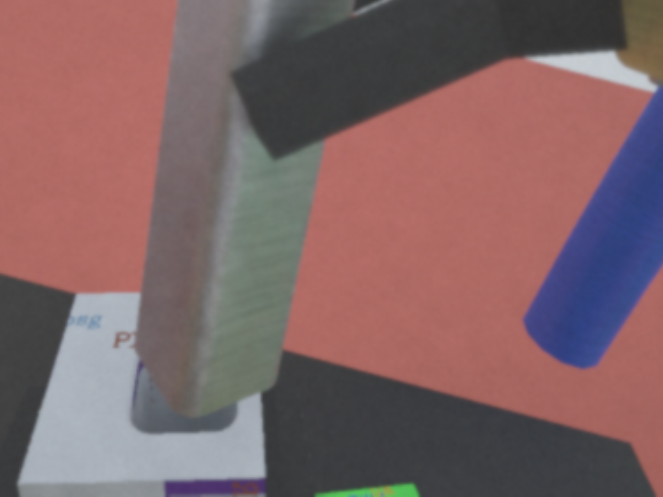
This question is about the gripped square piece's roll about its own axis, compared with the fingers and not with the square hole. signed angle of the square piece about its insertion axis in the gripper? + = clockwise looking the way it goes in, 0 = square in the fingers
-18°

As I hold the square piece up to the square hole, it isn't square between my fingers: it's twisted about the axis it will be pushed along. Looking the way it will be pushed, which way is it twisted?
Counterclockwise

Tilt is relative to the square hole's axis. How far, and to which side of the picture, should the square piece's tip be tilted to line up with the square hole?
10° to the right

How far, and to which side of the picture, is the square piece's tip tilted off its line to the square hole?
10° to the left

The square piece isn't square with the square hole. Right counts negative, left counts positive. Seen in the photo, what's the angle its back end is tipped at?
-10°

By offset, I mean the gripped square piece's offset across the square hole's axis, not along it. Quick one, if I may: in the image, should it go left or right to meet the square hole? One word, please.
left

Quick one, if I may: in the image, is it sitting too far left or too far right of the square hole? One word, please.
right

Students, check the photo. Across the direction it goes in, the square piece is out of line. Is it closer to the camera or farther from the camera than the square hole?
Closer

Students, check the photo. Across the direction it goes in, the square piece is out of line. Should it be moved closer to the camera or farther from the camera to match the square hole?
Farther

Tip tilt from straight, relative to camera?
5° toward the camera.

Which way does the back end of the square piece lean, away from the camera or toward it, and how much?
Away from the camera, 5 degrees.

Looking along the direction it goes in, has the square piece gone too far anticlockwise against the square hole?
Yes

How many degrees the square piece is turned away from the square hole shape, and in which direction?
32° counterclockwise
